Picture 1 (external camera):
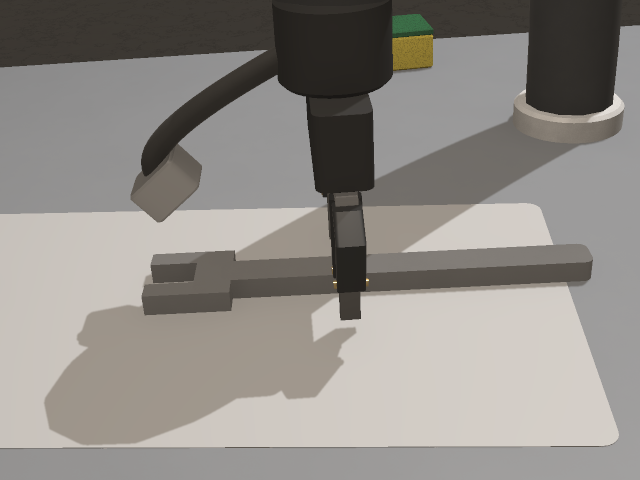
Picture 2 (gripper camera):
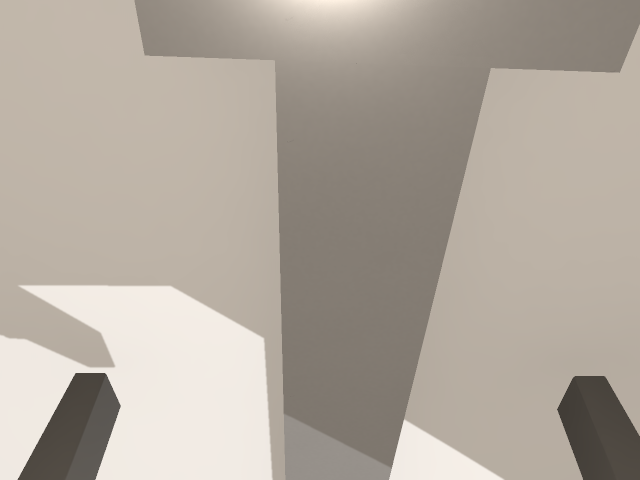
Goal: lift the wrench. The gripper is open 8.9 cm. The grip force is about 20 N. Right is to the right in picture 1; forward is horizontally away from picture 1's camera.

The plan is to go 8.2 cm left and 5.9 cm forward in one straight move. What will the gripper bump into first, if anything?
The wrench
